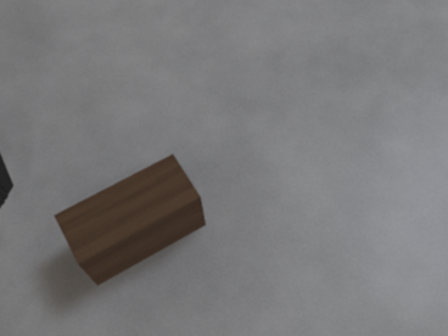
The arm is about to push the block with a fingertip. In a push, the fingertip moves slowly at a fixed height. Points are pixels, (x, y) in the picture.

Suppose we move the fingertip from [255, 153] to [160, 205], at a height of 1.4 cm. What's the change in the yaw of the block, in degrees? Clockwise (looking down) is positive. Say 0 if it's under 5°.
0
